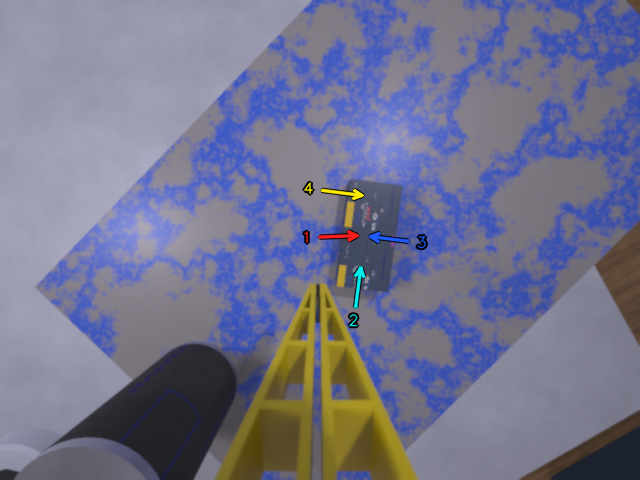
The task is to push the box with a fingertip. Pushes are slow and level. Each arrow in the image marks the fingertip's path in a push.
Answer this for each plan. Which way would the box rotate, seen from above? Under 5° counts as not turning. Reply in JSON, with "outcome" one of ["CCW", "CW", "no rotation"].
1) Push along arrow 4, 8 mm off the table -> {"outcome": "CW"}
